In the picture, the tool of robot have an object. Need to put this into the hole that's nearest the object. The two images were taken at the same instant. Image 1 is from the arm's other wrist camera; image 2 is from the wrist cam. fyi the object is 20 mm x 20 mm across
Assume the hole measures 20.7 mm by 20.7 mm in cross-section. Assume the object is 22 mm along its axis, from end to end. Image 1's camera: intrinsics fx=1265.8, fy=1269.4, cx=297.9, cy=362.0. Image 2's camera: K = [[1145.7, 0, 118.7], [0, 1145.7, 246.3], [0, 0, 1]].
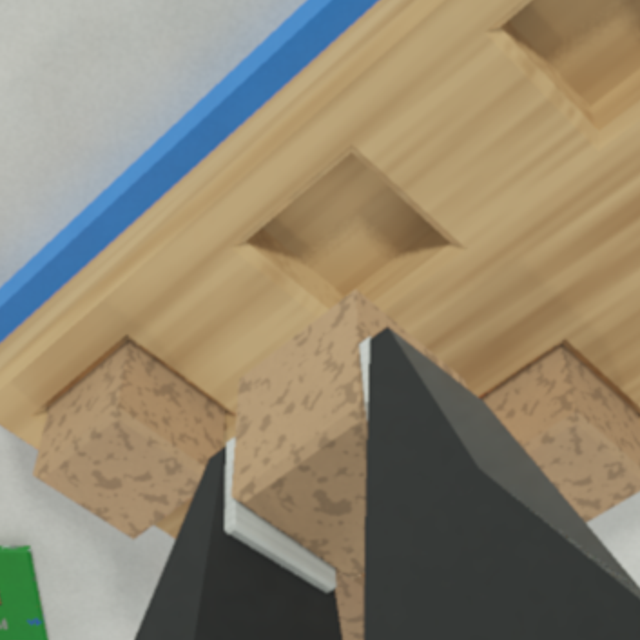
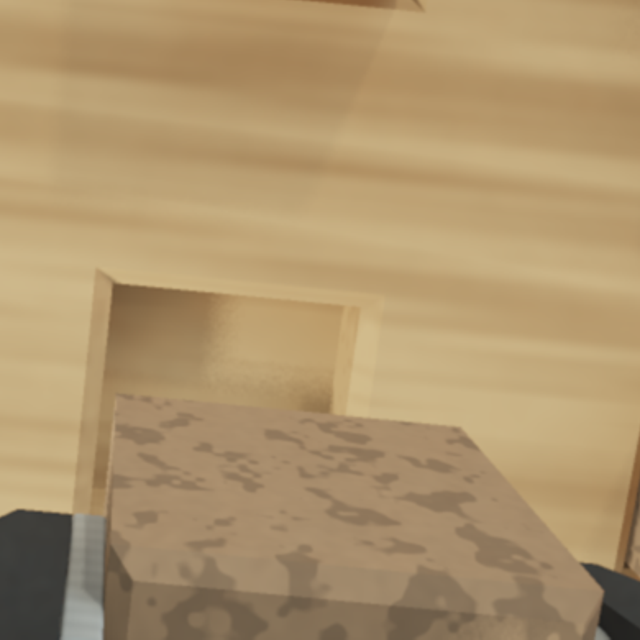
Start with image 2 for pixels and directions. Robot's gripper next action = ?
It's lined up and straight, so slide it straight in.

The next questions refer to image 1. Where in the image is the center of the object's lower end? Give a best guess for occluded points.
(352, 374)

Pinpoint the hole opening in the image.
(348, 248)

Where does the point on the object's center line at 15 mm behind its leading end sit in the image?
(355, 459)

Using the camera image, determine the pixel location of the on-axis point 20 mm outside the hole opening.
(351, 337)

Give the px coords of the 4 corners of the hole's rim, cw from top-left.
(244, 247), (351, 157), (452, 249), (345, 329)

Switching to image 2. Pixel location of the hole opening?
(224, 419)

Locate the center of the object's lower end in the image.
(265, 563)

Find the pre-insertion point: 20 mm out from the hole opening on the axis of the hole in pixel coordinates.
(249, 517)

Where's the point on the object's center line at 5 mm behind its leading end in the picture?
(276, 604)

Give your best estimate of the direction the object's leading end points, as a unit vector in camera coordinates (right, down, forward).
[0.01, -0.17, 0.98]

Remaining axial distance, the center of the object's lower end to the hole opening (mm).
27.1 mm

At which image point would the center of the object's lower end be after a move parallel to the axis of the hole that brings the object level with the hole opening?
(226, 417)

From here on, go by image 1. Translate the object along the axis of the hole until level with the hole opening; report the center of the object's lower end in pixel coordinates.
(348, 249)
